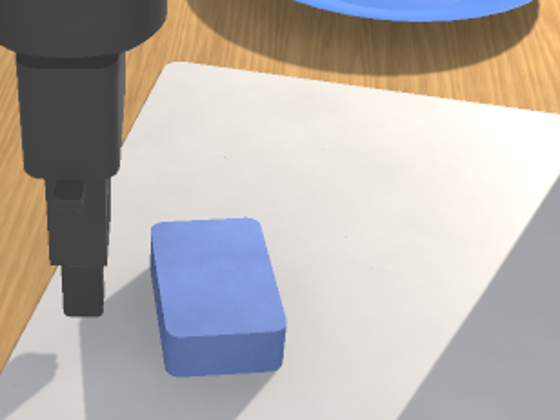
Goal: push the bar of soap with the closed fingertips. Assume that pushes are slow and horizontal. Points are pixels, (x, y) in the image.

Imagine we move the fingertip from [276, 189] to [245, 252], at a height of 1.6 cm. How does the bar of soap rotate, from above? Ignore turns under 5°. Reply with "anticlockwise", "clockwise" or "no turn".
no turn
